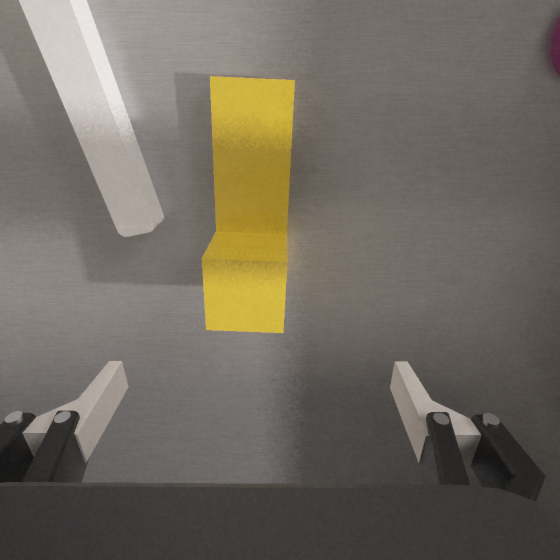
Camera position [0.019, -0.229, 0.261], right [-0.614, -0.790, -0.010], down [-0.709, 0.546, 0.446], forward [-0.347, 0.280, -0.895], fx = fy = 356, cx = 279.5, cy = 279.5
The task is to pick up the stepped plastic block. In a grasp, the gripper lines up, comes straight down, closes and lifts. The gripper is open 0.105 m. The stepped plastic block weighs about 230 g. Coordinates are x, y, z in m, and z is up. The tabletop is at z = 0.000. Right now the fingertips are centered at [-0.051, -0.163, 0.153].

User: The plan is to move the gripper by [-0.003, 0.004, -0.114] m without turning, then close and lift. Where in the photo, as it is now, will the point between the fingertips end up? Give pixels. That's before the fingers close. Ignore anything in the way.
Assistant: [266, 266]

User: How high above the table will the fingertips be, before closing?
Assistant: 0.039 m

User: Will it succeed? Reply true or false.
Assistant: true

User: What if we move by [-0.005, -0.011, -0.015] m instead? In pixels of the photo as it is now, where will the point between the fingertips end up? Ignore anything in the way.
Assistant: [288, 345]

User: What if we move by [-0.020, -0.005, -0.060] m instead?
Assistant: [294, 319]

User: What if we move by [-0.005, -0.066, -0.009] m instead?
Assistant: [407, 282]

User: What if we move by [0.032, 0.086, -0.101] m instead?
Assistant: [140, 303]
